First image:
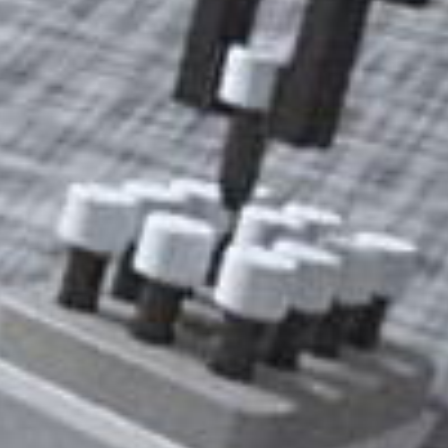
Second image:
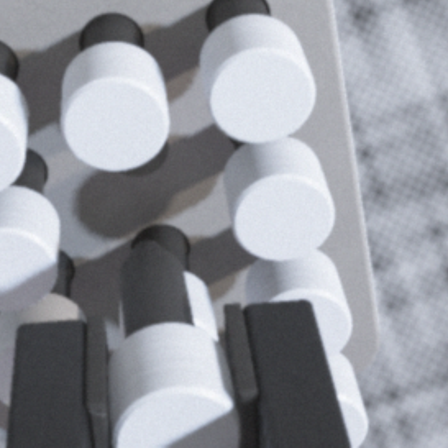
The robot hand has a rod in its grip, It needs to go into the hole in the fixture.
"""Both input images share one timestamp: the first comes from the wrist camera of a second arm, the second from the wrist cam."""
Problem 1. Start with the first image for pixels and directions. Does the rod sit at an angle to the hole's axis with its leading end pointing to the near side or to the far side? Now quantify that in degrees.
near side, 2°
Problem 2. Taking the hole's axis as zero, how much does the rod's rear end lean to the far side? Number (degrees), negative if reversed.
2
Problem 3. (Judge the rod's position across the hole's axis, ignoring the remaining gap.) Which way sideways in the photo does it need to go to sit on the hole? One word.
right
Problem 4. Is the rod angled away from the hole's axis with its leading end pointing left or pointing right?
right
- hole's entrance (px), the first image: (200, 329)
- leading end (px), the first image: (230, 209)
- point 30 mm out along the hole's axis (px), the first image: (237, 195)
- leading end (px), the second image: (147, 252)
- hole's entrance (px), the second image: (137, 150)
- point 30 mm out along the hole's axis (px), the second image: (145, 271)
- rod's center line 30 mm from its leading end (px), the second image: (174, 419)
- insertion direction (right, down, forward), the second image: [-0.03, -0.39, 0.92]
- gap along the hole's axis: 26.7 mm
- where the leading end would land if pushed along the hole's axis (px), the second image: (139, 146)
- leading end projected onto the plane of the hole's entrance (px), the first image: (197, 329)
